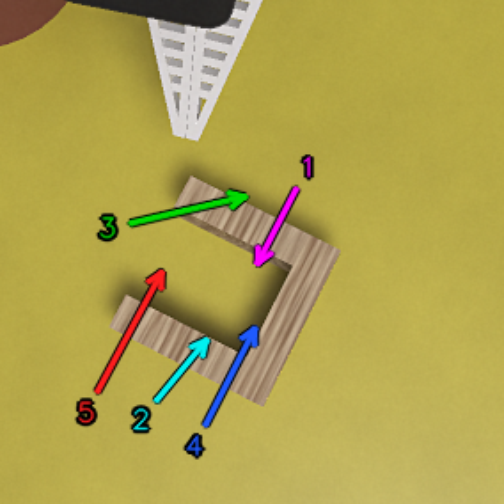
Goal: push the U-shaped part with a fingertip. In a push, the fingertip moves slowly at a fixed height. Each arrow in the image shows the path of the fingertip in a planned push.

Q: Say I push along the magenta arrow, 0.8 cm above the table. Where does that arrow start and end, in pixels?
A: From (296, 189) to (257, 263)

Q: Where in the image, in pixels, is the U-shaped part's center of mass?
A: (240, 298)

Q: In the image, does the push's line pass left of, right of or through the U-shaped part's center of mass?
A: Through it

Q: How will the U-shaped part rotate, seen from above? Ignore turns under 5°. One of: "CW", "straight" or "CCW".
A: straight
